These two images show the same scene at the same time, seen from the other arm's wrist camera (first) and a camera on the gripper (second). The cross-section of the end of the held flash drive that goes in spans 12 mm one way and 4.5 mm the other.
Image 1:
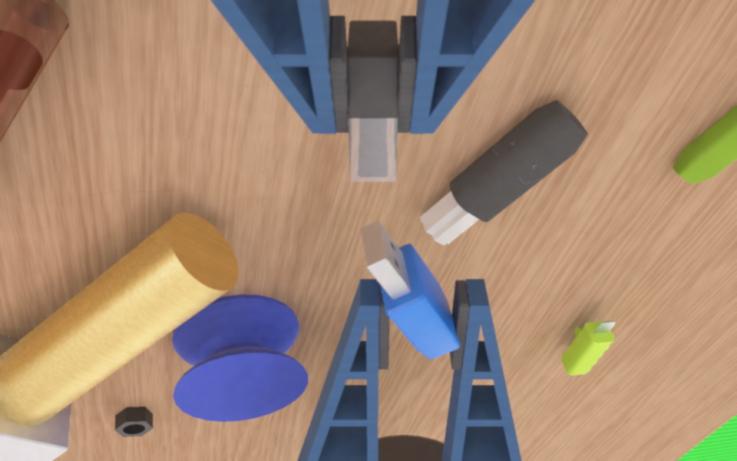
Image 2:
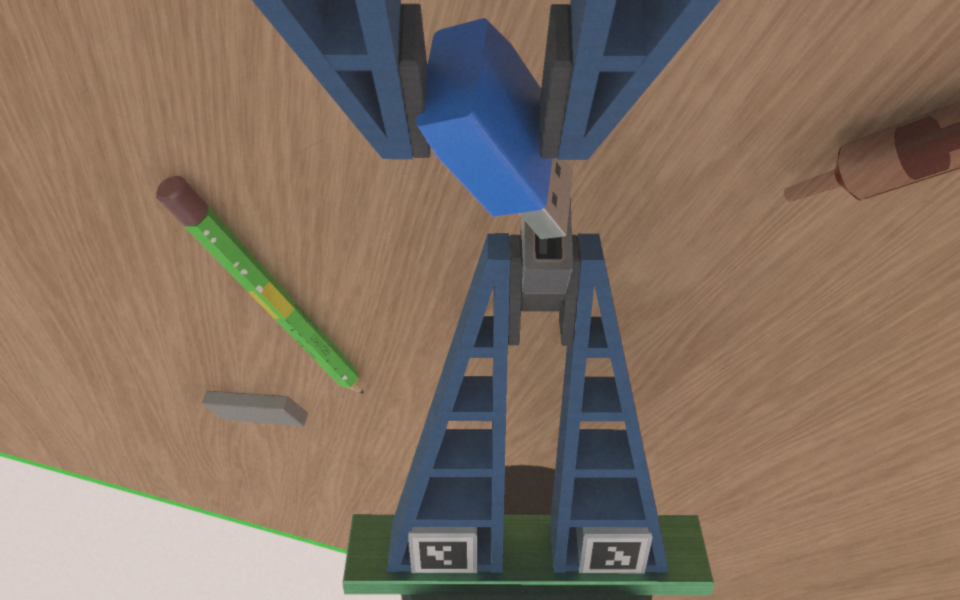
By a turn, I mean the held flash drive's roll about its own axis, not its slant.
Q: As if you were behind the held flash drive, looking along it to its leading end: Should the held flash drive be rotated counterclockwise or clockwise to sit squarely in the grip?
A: Counterclockwise
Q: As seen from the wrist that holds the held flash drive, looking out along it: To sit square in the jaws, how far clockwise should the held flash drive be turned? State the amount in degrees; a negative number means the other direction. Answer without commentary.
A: -8
